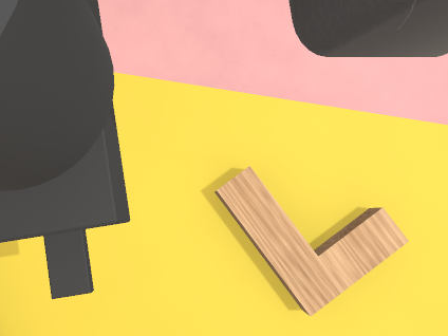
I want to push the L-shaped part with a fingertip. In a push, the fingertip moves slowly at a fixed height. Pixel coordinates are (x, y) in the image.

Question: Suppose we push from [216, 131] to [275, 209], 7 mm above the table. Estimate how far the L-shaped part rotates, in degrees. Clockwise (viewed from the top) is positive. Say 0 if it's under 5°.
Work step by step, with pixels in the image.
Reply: In the image, it goes mostly down.
The center of mass is at [304, 242].
The push's line passes through the center of mass.
Pushing down, through the center of mass, slides it with almost no turn.
Answer: 0
